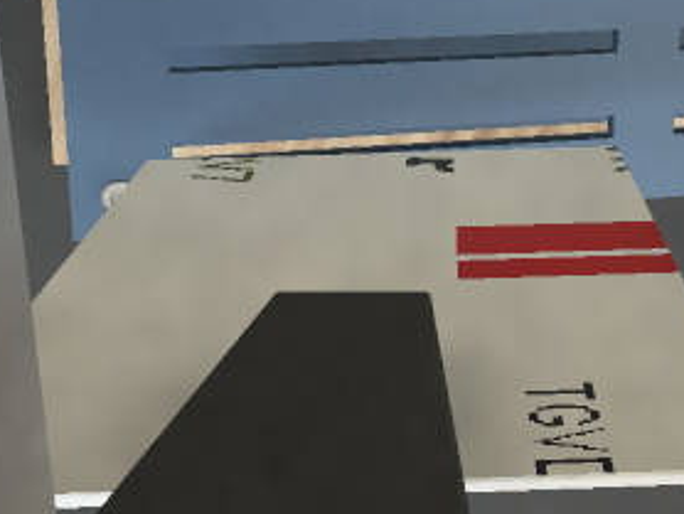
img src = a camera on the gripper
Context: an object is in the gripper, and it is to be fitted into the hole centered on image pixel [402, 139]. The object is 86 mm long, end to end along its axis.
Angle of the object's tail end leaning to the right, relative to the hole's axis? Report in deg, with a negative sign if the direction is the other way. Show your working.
Leading end at [383, 156]
30 mm back along its center line: [372, 229]
If it were straight, that would be at [446, 251]
The difference has a component of 71.8 px to the left
At about 10.17 px/mm, that's 71.8 / 10.17 = 7.1 mm
Its tail end leans asin(7.1 / 30) = 14° that way, so its leading end points to the right
Final answer: -14
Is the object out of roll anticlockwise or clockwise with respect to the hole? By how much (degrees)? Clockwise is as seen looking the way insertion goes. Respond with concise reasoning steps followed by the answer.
Across its leading end, its midline runs from [160, 162] to [604, 150]
Matched to the hole, that would run from [160, 155] to [604, 157]
So it's rolled about 2° anticlockwise
Final answer: Anticlockwise, 2°
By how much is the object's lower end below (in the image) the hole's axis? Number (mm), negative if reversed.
-2.4
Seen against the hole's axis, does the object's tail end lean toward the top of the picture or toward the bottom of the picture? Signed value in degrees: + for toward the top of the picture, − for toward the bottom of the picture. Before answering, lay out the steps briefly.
Leading end at [383, 156]
30 mm back along its center line: [372, 229]
If it were straight, that would be at [446, 251]
The difference has a component of 25.8 px toward the top of the picture
At about 9.61 px/mm, that's 25.8 / 9.61 = 2.7 mm
Its tail end leans asin(2.7 / 30) = 5° that way, so its leading end points toward the bottom of the picture
Final answer: 5
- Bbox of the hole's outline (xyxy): [172, 115, 614, 165]
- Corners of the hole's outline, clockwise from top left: [172, 141], [614, 115], [613, 138], [173, 165]
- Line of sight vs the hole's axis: 21°
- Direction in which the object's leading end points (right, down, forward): [-0.05, -0.24, 0.97]
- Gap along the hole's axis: 13.0 mm
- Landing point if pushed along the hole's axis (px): [362, 124]
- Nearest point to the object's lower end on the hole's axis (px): [426, 172]
